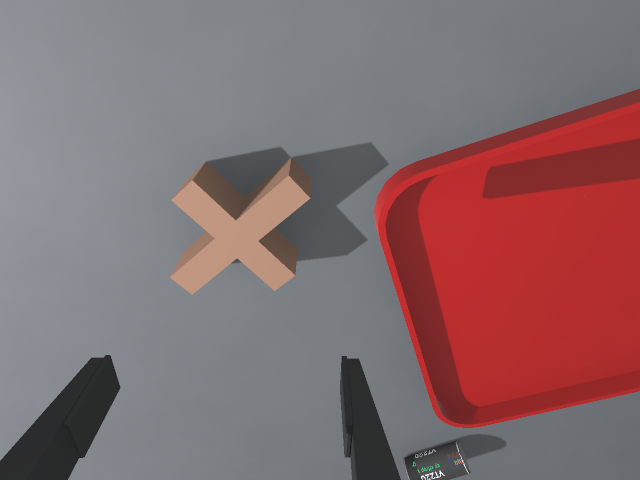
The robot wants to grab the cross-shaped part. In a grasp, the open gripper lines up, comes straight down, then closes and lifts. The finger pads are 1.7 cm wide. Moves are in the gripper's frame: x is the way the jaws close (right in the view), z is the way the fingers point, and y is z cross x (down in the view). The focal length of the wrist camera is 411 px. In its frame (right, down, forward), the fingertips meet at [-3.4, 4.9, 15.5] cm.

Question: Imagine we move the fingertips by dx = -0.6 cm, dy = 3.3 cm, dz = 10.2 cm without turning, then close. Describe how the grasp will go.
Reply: A finger catches its edge, and pushes it aside.

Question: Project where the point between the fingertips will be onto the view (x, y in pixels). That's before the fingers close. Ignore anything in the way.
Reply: [254, 285]

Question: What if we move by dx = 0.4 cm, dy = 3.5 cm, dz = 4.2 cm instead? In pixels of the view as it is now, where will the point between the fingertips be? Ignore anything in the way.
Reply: [257, 358]

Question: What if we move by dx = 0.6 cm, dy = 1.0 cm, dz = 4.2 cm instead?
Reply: [259, 318]
